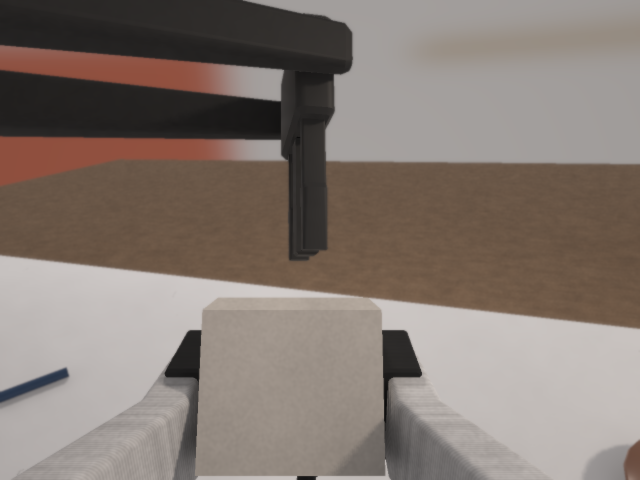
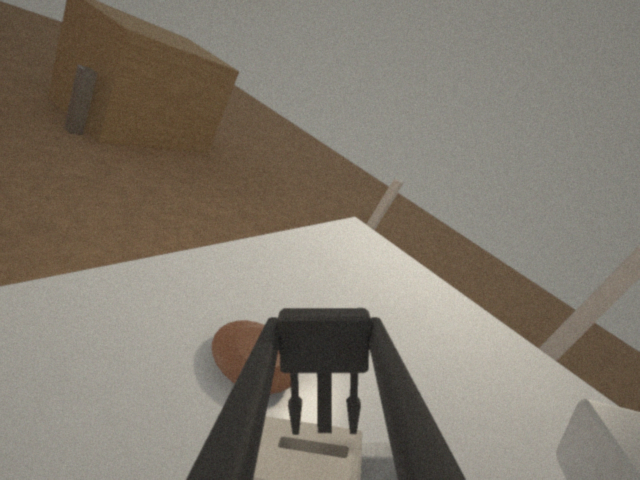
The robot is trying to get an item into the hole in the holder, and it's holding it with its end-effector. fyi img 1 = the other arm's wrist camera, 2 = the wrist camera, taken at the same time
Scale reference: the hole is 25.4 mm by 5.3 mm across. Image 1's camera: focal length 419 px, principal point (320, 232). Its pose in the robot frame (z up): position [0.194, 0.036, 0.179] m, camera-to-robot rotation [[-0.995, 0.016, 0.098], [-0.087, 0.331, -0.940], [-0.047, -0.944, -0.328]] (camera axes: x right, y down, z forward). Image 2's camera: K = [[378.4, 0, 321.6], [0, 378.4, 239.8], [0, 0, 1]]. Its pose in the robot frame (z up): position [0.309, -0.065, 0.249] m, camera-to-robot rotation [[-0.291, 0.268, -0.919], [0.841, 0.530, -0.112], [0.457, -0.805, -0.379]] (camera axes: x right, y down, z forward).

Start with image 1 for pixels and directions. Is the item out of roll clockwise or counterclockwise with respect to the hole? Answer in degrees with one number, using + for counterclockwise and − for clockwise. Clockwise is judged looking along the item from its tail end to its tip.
11

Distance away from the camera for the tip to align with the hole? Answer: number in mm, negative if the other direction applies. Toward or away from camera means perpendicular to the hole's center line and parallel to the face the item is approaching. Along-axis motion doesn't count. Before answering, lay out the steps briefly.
Image 1: tip at (306, 255), hole at (308, 298)
Image 2: tip at (324, 429), hole at (312, 446)
Let g be the gap along the axis, d the offset away from image 1's camera, and s the offset to the right in image 1
s ≈ -0.5 mm
In image 1 it looks 8.7 mm out along the axis: 1.0 g - 0.01 d = 8.7
In image 2 it looks 4.1 mm across the axis (right is positive): -0.98 d + 0.19 s = 4.1
Solving: g = 8.7 mm, d = -4.3 mm
So: 4.3

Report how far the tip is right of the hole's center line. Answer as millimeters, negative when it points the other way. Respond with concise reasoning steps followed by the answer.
Tip at (306, 255), hole at (308, 298)
Gap along the axis ≈ 8.7 mm
Pushed straight in, it lands at (305, 297)
Its miss has a component of 2.5 px left
Scale that way ≈ 4.78 px/mm
Offset = 2.5 / 4.78 = 0.5 mm
So: -0.5

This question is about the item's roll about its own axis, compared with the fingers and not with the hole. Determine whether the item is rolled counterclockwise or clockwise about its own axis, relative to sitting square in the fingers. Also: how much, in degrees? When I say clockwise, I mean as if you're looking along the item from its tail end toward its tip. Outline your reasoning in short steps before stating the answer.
Across its tip, its midline runs from (295, 255) to (316, 255)
Square in the fingers, that would run from (295, 255) to (316, 255)
So it's rolled about 0°
So: 0 degrees

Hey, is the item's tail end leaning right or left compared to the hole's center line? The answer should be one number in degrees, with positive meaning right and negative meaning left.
-1
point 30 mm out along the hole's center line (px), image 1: (308, 163)
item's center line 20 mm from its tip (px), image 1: (304, 163)
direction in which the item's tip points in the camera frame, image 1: [0.02, 0.99, -0.16]
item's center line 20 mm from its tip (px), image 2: (324, 381)
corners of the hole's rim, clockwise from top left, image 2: (281, 435), (349, 446), (347, 458), (276, 447)
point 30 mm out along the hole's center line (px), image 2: (312, 374)
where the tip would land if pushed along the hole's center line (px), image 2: (324, 449)

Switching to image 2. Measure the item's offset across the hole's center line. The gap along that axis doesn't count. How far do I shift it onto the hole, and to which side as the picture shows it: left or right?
4.1 mm to the left

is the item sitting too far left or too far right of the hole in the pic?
too far right
